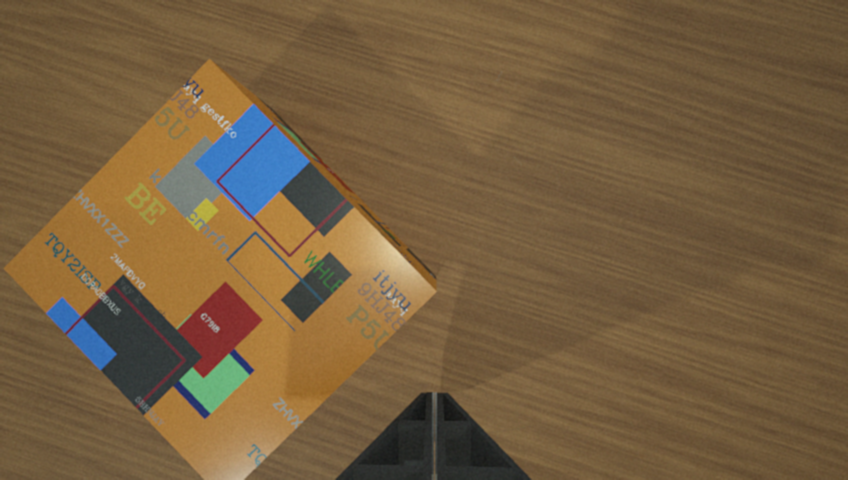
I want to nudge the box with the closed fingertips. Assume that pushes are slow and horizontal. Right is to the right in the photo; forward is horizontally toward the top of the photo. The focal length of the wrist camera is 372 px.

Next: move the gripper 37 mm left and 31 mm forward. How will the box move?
It slides along with almost no turn.

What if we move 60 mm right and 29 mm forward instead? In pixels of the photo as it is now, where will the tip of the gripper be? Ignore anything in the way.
[630, 319]
